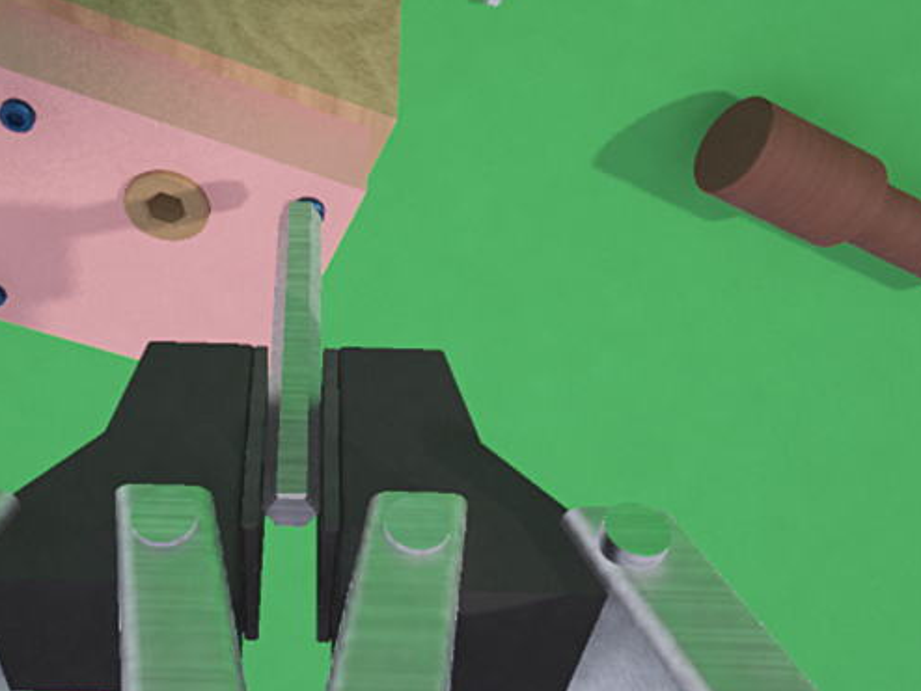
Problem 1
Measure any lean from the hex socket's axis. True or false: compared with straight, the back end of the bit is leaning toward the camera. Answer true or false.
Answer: true

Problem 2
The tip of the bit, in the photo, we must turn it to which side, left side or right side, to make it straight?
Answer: right

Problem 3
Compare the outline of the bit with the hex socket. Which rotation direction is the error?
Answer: Counterclockwise

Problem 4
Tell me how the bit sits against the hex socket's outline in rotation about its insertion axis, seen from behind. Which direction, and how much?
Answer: Counterclockwise, 18 degrees

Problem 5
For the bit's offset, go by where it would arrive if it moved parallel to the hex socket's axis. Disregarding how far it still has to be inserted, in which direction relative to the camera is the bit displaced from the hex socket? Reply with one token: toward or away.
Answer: toward

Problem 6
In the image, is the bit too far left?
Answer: No
